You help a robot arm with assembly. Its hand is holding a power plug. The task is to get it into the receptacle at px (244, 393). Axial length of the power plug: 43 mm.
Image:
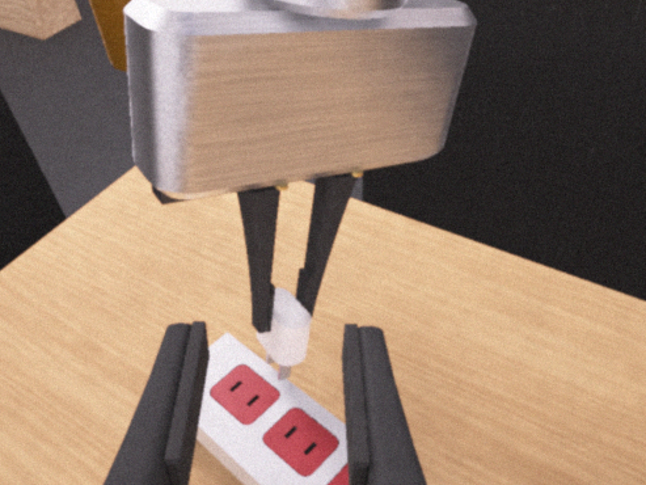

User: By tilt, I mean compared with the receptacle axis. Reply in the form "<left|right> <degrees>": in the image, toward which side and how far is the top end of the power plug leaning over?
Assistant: right 14

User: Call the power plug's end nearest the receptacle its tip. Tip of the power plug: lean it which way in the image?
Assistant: Right

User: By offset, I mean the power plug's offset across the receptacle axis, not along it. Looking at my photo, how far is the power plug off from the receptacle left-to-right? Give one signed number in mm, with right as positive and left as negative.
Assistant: +19.0 mm

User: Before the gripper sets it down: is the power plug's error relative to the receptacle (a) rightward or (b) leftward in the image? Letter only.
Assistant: a

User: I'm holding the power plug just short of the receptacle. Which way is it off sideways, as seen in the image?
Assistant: Right.

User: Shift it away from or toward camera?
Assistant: Toward

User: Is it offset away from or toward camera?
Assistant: Away

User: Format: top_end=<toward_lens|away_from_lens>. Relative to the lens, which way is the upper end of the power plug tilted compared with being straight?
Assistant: top_end=away_from_lens

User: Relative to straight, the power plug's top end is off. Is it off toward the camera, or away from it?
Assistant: away

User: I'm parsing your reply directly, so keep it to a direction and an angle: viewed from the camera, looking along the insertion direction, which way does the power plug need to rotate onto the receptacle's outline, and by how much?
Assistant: counterclockwise 15°

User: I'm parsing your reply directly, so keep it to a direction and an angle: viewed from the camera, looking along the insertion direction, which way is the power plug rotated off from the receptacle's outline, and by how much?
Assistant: clockwise 15°

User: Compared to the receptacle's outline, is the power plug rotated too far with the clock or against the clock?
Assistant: with
